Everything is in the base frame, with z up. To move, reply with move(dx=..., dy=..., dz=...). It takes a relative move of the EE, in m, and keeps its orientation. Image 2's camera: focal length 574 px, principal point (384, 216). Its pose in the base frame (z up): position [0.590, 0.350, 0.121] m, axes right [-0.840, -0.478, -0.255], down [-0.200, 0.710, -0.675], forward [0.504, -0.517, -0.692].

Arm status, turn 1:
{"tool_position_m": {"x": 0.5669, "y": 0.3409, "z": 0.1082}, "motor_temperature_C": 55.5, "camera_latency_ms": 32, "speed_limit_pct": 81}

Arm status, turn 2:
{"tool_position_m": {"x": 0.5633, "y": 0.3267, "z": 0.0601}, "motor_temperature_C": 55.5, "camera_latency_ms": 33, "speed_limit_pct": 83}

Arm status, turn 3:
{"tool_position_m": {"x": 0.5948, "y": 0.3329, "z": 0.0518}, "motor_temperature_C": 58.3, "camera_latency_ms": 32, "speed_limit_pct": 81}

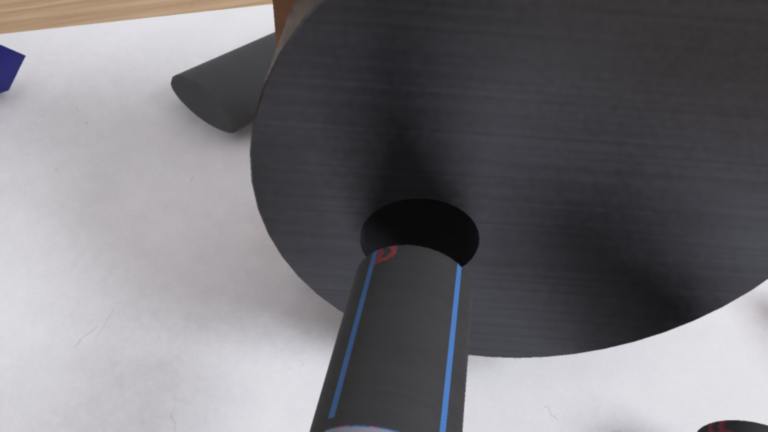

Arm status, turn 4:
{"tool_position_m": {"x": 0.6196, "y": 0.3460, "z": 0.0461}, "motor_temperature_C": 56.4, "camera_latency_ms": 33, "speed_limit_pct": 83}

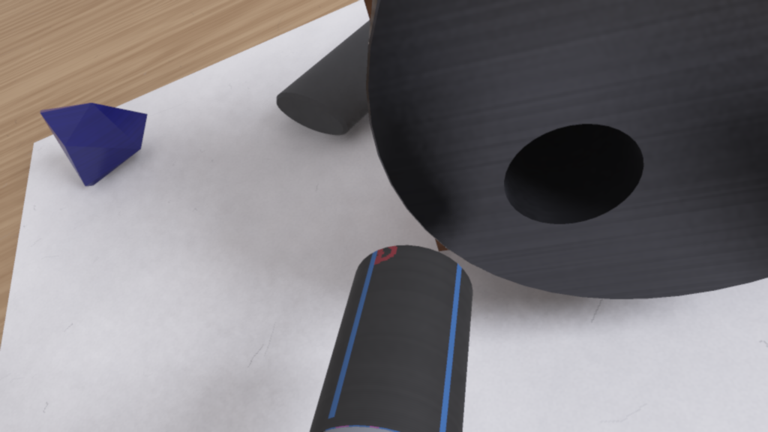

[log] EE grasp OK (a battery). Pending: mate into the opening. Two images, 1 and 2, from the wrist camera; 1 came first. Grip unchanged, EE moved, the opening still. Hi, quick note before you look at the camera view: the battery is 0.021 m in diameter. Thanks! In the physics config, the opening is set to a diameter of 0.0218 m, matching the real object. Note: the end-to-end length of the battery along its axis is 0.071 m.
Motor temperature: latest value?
56.4 C

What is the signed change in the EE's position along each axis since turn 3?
{"x": 0.0248, "y": 0.0131, "z": -0.0057}

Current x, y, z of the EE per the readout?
{"x": 0.6196, "y": 0.3460, "z": 0.0461}
